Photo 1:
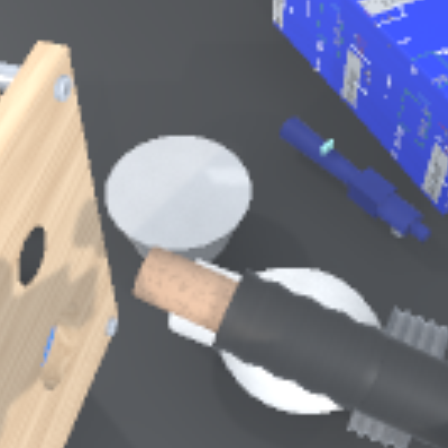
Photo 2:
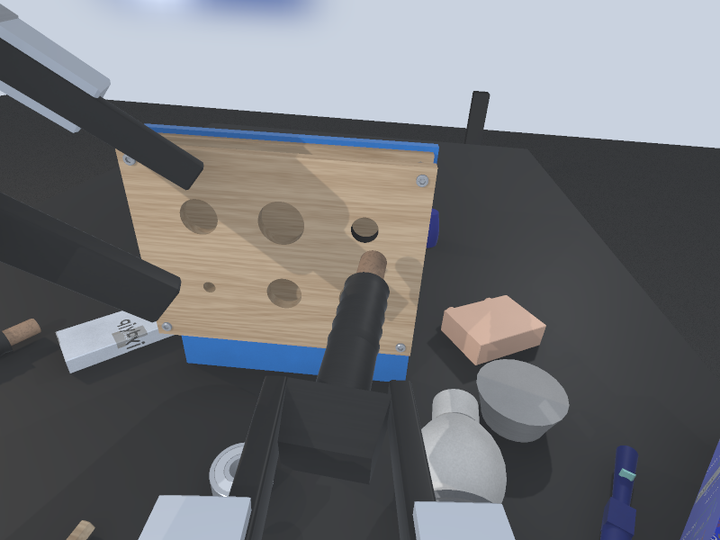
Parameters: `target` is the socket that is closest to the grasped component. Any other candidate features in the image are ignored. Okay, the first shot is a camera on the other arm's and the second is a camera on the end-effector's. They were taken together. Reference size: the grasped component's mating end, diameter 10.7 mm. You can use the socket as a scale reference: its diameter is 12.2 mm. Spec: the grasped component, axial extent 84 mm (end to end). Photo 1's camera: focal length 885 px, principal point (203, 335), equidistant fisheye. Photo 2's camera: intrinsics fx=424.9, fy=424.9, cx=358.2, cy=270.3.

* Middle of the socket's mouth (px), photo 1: (32, 255)
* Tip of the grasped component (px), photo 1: (144, 270)
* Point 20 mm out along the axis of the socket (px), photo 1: (127, 281)
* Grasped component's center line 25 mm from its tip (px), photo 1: (263, 323)
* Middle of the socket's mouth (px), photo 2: (364, 230)
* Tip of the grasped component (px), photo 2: (373, 260)
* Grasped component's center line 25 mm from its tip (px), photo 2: (363, 303)
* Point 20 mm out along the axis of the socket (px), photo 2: (361, 251)
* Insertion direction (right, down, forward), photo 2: [0.08, -0.50, 0.86]
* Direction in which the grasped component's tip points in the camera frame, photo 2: [0.17, -0.61, 0.77]
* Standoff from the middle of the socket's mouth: 2.13 cm
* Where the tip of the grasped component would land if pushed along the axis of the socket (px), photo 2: (376, 237)
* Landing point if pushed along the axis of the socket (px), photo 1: (45, 243)
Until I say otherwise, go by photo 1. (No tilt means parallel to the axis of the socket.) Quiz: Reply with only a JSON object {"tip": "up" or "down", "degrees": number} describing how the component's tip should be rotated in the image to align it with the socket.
{"tip": "down", "degrees": 8.5}
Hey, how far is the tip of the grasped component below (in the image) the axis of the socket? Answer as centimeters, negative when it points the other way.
-0.29
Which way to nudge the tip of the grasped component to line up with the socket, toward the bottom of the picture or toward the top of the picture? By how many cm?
0.29 cm down
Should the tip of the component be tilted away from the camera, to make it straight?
Yes
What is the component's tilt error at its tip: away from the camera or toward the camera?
The tip is off by 4.6° toward the camera.
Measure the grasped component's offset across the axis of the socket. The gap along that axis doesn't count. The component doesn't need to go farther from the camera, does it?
No, it doesn't.
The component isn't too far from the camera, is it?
Yes, it is.
